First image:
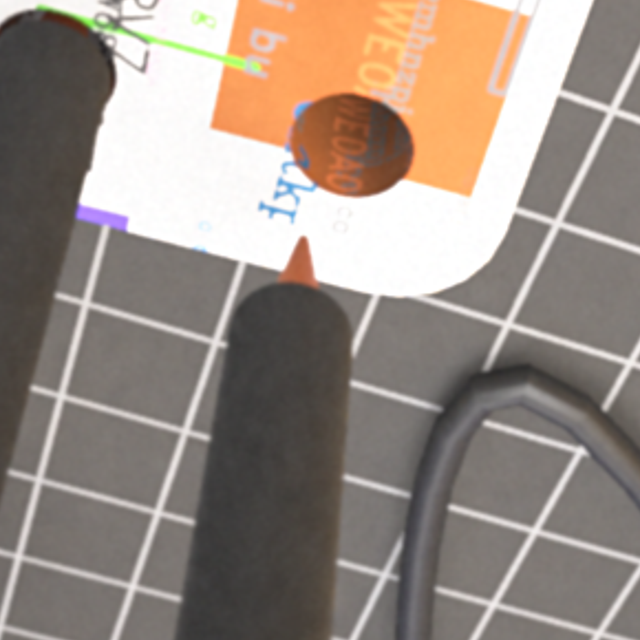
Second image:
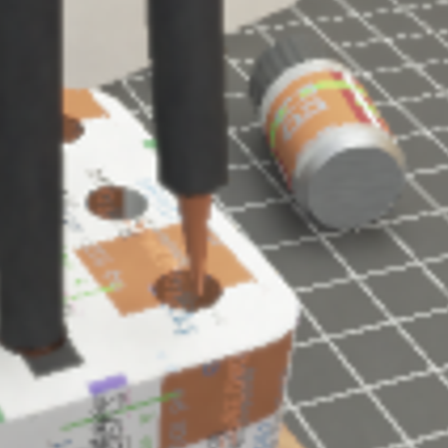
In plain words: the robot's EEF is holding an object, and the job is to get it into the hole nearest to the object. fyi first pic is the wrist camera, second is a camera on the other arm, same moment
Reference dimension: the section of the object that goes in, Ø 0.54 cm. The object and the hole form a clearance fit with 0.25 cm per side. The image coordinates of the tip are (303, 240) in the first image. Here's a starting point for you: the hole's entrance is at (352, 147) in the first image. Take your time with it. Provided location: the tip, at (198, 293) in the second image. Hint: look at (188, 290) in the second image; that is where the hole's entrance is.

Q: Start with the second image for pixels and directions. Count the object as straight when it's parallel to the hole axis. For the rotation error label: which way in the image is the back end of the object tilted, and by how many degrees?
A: Left, 7°
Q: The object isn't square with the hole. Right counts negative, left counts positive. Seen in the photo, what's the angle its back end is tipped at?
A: 7°
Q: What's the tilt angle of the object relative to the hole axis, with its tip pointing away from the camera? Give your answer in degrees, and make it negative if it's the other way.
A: -11
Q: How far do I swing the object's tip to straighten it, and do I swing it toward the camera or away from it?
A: 11°, away from the camera
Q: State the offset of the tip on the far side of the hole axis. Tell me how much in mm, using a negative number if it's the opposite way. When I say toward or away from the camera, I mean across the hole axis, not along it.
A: -6.8
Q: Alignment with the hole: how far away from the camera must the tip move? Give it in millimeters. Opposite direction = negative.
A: 6.8
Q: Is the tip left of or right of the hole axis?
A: right
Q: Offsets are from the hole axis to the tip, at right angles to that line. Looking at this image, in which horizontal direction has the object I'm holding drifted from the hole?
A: To the right.
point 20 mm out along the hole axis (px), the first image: (330, 307)
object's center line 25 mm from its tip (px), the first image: (284, 393)
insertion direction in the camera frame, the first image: [0.04, -0.79, 0.62]
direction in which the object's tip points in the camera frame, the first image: [-0.02, -0.64, 0.77]
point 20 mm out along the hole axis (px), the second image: (197, 171)
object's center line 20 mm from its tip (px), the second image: (191, 155)
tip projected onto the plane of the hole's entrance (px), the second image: (196, 320)
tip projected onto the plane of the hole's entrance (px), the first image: (309, 204)
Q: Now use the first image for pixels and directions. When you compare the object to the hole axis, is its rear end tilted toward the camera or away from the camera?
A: toward
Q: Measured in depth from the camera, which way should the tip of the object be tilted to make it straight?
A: Toward the camera
